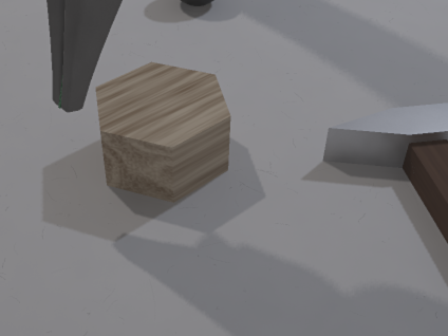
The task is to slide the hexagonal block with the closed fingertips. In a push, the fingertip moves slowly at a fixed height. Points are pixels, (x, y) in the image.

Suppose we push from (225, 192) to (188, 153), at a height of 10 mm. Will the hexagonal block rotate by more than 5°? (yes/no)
yes
